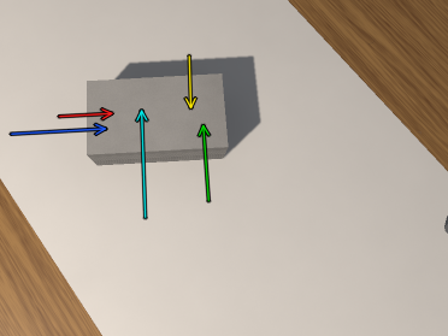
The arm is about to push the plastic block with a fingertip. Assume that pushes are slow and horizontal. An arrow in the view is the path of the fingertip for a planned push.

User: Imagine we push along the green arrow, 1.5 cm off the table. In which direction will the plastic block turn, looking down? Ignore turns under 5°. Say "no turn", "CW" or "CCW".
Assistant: CCW

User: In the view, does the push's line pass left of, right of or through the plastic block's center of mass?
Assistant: Right of it

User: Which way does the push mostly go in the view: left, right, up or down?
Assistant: up
